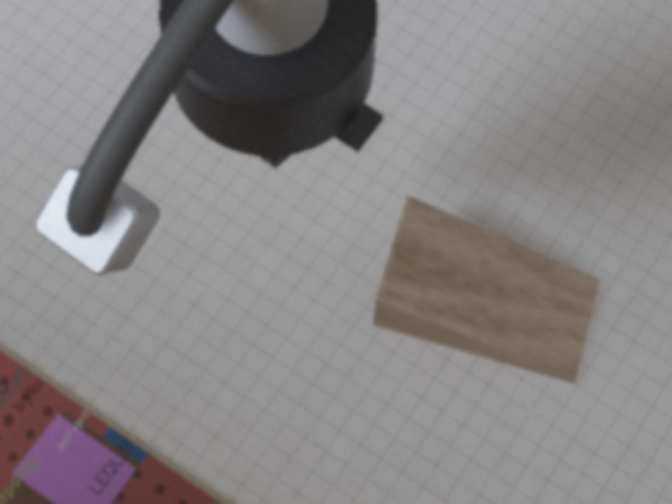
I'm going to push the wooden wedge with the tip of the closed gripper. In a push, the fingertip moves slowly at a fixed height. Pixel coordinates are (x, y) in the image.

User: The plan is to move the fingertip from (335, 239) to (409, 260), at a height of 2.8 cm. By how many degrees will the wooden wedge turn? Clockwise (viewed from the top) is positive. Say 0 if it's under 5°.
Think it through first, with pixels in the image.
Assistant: In the image, it goes mostly right.
The center of mass is at (460, 286). Projected to the push's height, it's at (463, 276).
The push's line passes through the center of mass.
Pushing right, through the center of mass, slides it with almost no turn.
Answer: 0
